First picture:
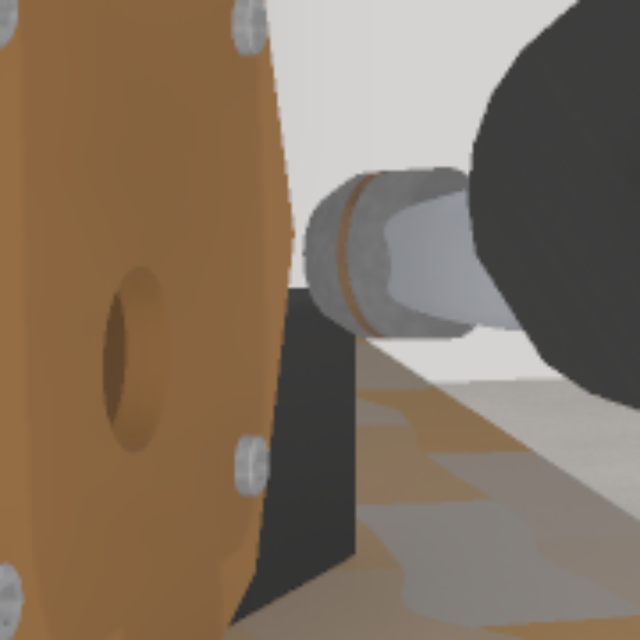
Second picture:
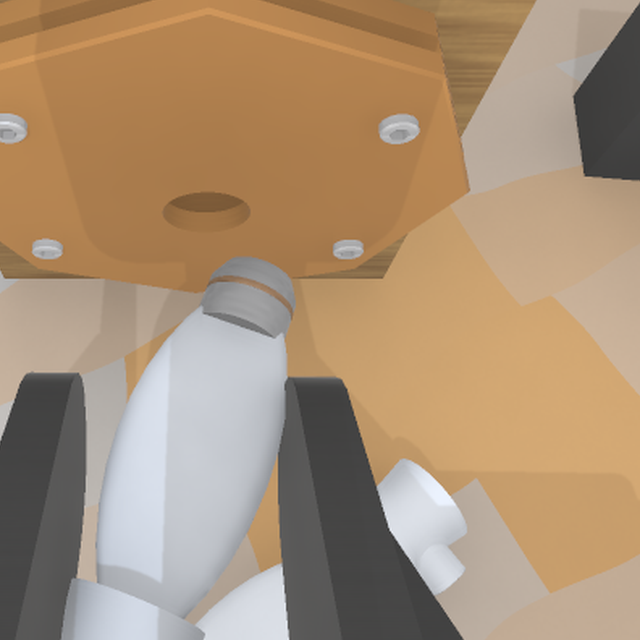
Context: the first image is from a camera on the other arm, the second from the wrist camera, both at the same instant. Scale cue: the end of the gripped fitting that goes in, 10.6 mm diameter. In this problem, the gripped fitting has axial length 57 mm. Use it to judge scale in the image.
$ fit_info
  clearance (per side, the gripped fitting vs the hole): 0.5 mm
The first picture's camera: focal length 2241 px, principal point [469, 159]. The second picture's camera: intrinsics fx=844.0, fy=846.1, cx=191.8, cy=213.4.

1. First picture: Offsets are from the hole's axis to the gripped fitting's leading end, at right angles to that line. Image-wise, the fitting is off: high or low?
High
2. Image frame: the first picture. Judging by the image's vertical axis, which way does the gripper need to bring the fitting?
Down
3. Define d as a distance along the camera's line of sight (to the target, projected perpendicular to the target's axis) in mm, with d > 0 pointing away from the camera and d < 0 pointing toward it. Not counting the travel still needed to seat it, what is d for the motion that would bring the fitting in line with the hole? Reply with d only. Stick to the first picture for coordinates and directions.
-5.2
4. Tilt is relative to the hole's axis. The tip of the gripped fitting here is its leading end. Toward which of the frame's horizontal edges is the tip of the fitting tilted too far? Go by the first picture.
Toward the bottom edge
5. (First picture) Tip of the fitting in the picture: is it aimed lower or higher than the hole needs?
lower
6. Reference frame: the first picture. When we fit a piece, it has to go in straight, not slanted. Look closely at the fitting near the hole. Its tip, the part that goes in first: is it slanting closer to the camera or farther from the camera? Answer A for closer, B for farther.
B
